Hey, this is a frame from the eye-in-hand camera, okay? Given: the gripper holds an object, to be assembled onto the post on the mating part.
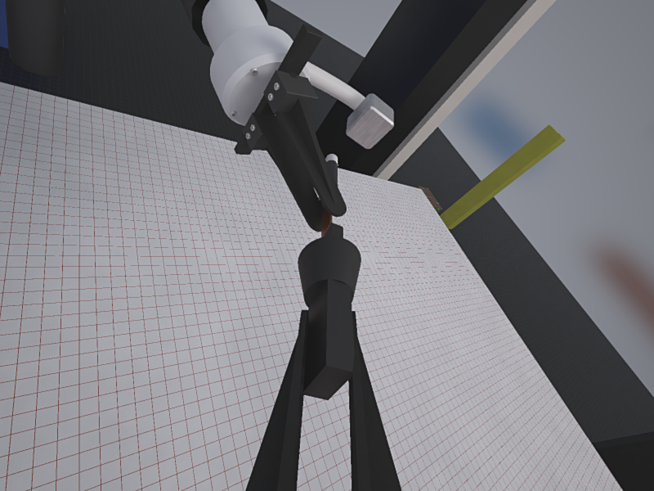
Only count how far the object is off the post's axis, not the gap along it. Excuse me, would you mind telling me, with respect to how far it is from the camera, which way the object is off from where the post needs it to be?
Too near the camera
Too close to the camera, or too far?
Too close.
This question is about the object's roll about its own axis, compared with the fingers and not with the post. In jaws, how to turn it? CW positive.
-23°
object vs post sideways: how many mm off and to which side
1.8 mm, right
